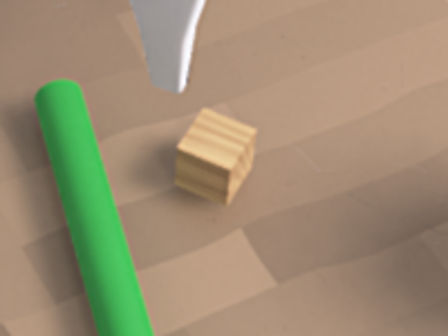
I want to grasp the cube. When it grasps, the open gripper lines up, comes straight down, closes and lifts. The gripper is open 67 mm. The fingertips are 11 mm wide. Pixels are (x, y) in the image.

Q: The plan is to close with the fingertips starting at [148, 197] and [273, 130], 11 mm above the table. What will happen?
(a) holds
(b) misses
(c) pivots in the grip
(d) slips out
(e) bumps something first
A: a
